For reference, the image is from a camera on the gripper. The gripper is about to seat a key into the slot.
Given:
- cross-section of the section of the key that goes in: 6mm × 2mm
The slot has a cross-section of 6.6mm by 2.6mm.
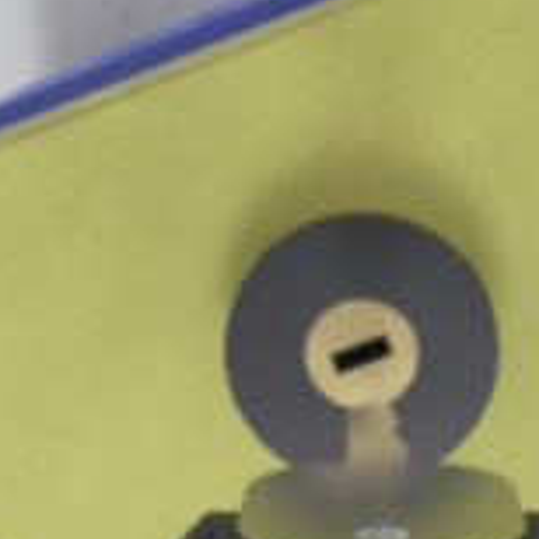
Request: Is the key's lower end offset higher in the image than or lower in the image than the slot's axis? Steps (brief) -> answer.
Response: Leading end at (377,410), slot at (361,354)
Gap along the axis ≈ 5.4 mm
Pushed straight in, it lands at (377,396)
Its miss has a component of 41.9 px down in the image
Scale that way ≈ 8.93 px/mm
Offset = 41.9 / 8.93 = 4.7 mm
Answer: Lower

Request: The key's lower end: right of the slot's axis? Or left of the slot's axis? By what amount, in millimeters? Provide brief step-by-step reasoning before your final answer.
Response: Leading end at (377,410), slot at (361,354)
Gap along the axis ≈ 5.4 mm
Pushed straight in, it lands at (377,396)
Its miss has a component of 15.9 px right
Scale that way ≈ 9.25 px/mm
Offset = 15.9 / 9.25 = 1.7 mm
Answer: Right, 1.7 mm

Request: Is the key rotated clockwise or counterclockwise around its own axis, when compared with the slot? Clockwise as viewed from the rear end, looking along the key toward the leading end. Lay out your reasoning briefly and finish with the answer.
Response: Across its leading end, its midline runs from (369,410) to (386,410)
Matched to the slot, that would run from (369,413) to (385,407)
So it's rolled about 21° clockwise
Answer: Clockwise
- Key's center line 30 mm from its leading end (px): (380,503)
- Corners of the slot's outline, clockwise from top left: (328,354), (386,332), (394,354), (337,375)
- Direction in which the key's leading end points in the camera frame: [-0.01, -0.26, 0.97]
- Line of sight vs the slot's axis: 14°
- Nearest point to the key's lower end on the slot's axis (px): (361,367)
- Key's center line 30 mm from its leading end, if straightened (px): (376,504)
